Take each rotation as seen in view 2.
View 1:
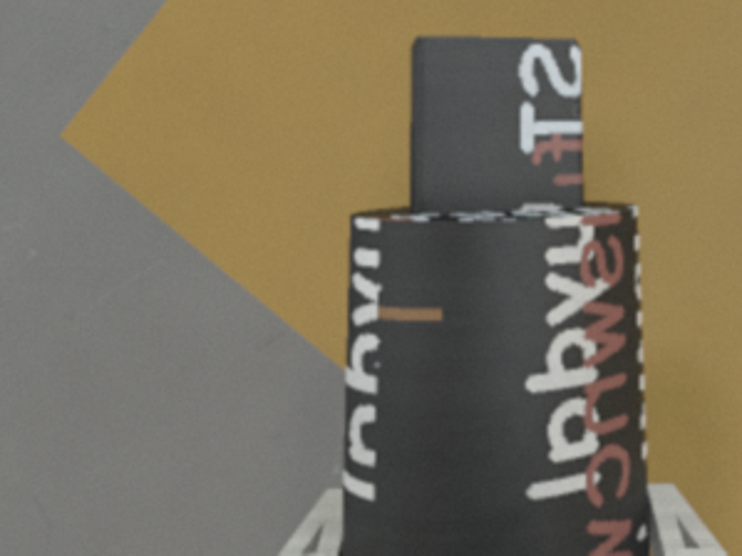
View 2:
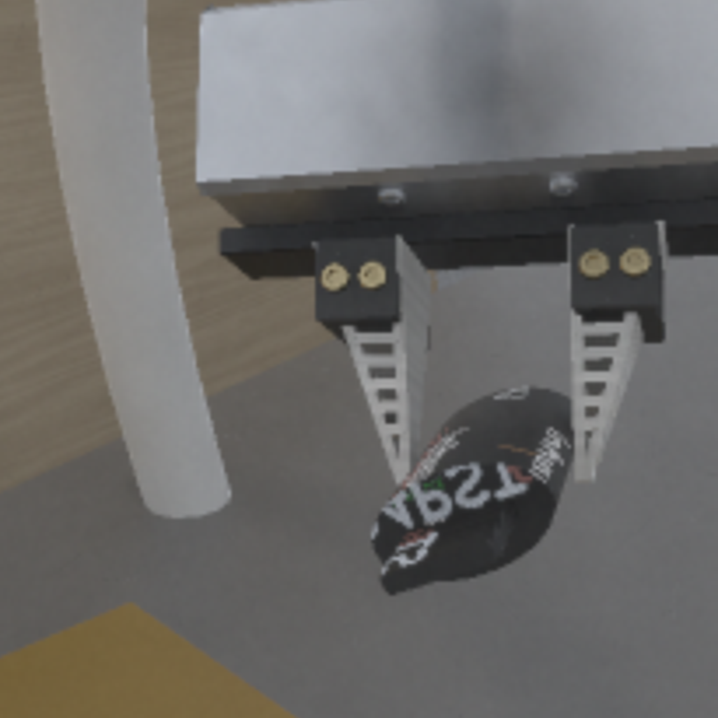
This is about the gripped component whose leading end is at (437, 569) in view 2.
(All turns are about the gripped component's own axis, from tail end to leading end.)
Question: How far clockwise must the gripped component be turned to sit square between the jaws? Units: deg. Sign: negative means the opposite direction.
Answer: 17.7
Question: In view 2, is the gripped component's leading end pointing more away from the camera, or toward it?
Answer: toward
